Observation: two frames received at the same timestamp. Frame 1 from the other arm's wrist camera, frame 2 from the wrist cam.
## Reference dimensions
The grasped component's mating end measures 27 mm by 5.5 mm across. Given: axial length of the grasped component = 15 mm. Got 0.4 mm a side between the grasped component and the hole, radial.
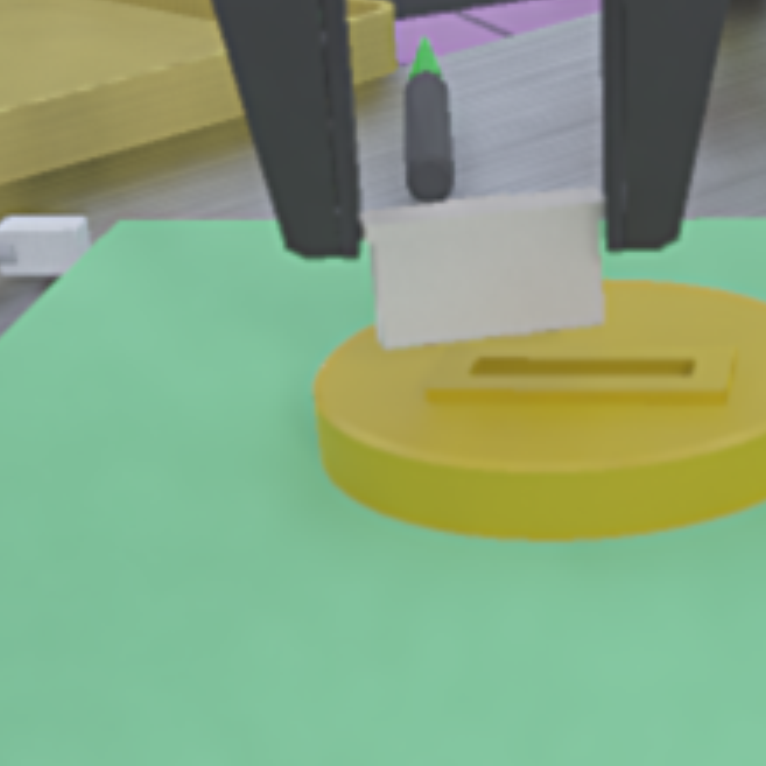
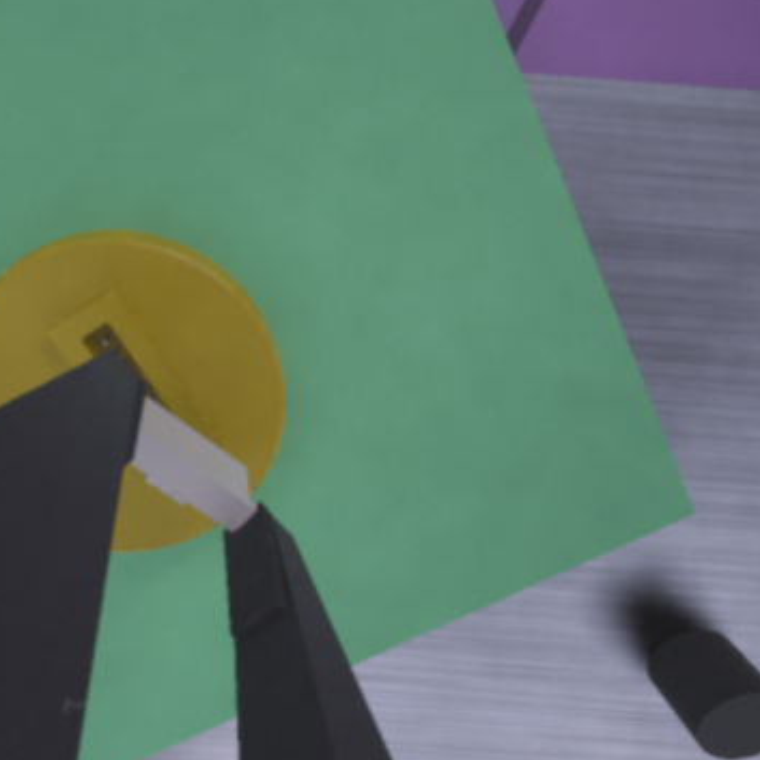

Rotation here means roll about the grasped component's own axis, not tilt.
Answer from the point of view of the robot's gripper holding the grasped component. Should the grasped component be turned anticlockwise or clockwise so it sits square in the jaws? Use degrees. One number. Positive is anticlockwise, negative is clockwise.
-10
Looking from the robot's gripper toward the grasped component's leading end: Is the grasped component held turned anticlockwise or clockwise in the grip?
anticlockwise
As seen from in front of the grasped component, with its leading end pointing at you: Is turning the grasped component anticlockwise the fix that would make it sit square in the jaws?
yes
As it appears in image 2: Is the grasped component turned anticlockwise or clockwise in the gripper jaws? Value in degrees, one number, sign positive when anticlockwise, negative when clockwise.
10
